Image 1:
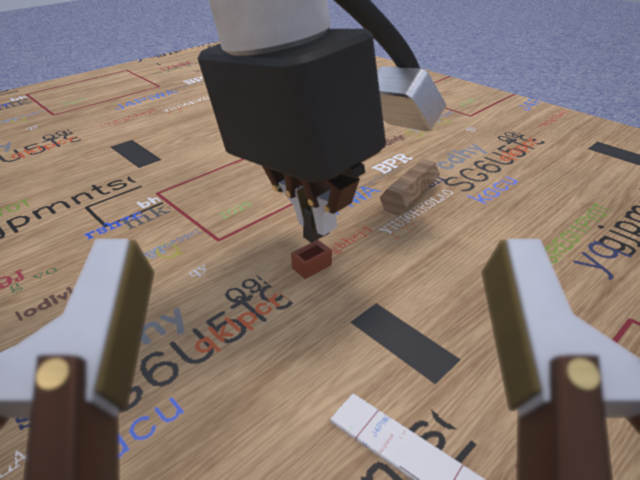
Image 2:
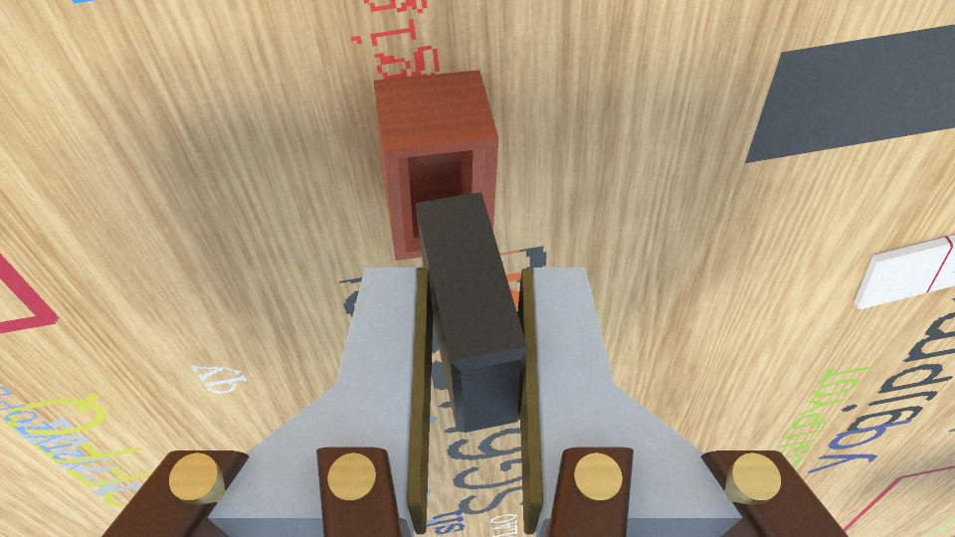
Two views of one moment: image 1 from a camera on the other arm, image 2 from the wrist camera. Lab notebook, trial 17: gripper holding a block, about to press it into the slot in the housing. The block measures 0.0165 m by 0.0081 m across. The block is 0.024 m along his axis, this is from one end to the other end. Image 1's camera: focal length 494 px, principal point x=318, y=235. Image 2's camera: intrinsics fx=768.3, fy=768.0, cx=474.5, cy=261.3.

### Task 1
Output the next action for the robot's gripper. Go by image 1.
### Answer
Turn the block 2 degrees clockwise, as seen from its tail end. Move the block 4 mm to the left and 3 mm nearer to the camera. Then guide it straight in.
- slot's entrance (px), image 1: x=311, y=251
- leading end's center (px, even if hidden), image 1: x=316, y=236
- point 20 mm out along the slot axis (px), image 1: x=310, y=227
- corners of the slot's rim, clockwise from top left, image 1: x=297, y=253, x=317, y=243, x=325, y=249, x=305, y=259
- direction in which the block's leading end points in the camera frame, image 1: [-0.02, 0.80, 0.60]
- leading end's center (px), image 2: x=450, y=235
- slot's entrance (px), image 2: x=443, y=204
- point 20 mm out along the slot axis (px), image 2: x=466, y=320
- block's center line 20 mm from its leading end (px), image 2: x=483, y=367
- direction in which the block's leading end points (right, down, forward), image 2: [-0.21, -0.77, 0.60]
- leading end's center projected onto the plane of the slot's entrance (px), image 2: x=439, y=181
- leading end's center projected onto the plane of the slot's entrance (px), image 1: x=316, y=248
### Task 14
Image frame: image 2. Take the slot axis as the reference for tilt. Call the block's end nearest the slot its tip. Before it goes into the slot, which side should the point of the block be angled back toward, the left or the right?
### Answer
It should be angled back toward the right.
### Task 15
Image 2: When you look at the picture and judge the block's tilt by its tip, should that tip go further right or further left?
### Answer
The tip should go further right.
